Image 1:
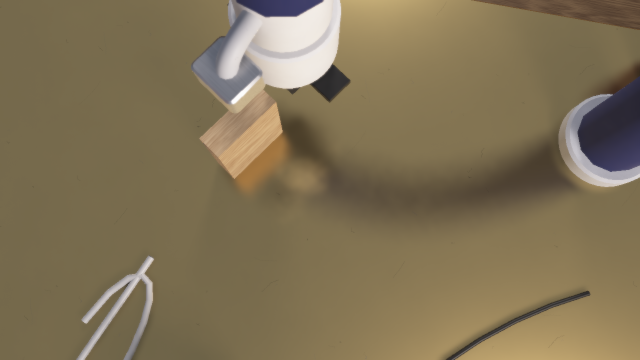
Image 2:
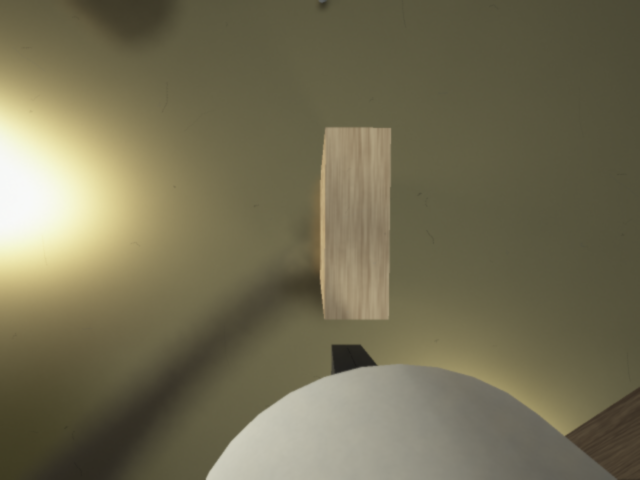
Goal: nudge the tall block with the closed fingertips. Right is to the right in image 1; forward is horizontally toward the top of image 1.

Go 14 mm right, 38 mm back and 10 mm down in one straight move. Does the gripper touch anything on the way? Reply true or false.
false
